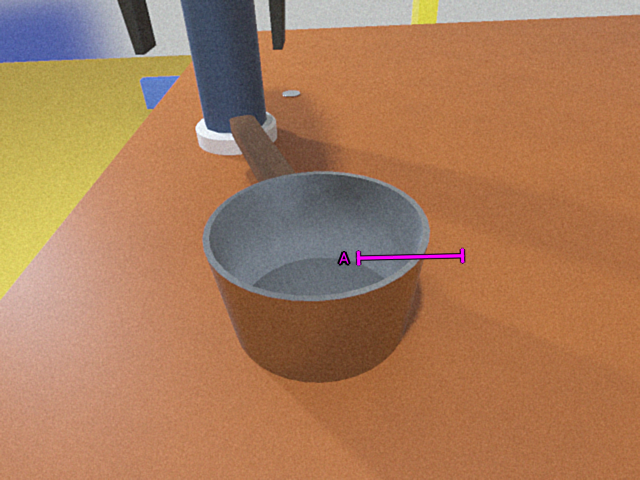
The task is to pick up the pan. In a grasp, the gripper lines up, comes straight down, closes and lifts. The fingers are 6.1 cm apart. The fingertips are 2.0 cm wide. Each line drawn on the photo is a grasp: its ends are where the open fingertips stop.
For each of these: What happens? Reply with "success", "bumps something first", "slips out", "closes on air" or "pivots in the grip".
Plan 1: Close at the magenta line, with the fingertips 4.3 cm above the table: success
